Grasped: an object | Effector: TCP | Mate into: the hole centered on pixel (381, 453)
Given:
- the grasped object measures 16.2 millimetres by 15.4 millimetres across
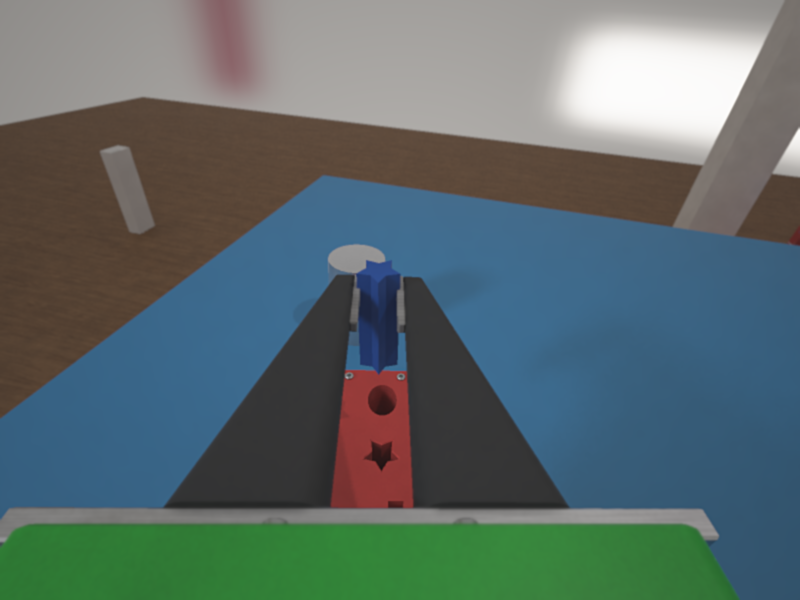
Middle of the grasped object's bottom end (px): (379,360)
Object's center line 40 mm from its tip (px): (378,286)
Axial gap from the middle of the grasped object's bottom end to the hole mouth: 45.1 mm
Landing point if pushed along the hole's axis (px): (376,424)
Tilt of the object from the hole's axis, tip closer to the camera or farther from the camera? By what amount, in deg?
Farther, 1°
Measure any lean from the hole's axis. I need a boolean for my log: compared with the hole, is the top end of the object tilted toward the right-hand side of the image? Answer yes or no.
no
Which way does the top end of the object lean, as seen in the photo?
Left
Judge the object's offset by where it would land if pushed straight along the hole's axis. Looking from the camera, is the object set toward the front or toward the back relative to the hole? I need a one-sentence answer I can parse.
It is set toward the back.
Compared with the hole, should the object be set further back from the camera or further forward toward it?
Further forward
